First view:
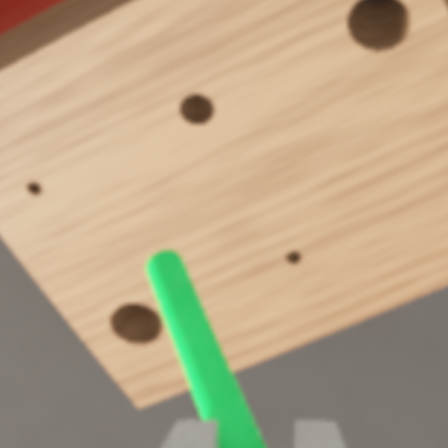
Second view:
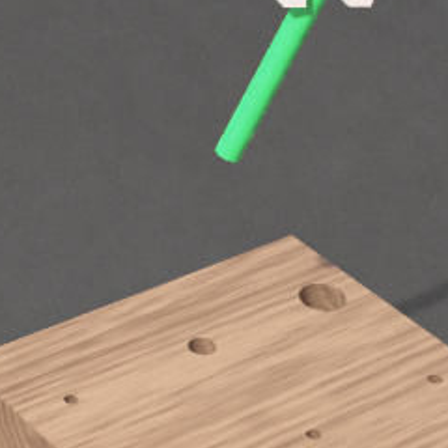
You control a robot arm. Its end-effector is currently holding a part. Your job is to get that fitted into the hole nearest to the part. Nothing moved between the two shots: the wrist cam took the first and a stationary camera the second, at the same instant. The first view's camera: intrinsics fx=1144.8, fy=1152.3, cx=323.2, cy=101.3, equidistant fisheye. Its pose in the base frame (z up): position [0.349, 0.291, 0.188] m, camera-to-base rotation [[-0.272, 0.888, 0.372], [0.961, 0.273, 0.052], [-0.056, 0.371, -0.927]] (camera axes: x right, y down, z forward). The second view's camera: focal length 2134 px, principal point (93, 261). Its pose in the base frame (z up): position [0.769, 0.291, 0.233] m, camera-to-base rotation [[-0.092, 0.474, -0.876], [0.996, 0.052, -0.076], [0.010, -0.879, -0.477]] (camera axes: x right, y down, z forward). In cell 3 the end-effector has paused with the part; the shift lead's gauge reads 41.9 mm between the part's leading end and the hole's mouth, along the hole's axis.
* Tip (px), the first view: (164, 265)
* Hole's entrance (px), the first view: (197, 109)
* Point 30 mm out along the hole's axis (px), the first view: (175, 218)
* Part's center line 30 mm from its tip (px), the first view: (231, 428)
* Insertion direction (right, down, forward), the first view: [0.00, -0.47, 0.88]
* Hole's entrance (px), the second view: (202, 346)
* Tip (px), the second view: (227, 154)
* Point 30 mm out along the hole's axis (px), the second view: (220, 213)
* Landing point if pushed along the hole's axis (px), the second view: (201, 343)
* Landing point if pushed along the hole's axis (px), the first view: (197, 103)
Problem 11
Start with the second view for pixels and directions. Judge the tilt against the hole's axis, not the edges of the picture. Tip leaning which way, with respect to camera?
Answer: Toward the camera.
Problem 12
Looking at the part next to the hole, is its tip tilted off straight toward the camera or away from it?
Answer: Its tip is tilted off toward the camera.
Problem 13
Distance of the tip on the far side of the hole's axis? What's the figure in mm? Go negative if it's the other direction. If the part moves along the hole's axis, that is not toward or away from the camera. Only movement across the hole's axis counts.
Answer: 1.0
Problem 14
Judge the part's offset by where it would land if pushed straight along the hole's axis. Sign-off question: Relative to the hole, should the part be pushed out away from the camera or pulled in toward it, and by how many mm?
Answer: In toward the camera, 1.0 mm
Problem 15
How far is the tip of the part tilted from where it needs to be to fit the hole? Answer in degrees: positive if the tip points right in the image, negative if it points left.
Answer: -19°
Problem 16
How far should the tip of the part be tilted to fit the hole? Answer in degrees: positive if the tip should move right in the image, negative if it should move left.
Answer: +19°
